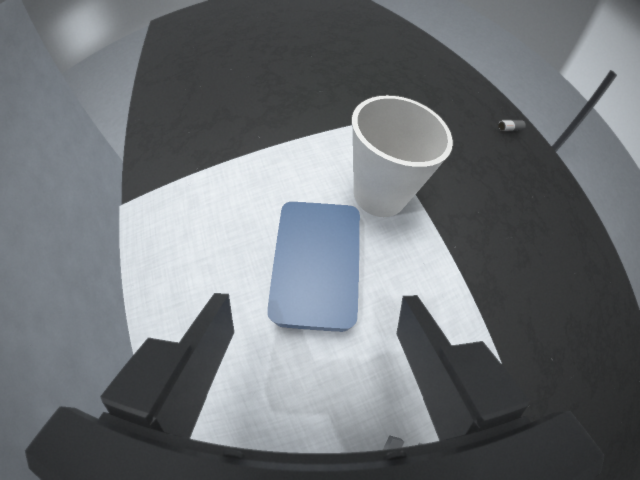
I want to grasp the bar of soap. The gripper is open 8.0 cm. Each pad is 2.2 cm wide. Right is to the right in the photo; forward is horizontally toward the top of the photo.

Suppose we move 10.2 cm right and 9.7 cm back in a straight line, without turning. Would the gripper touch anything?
No
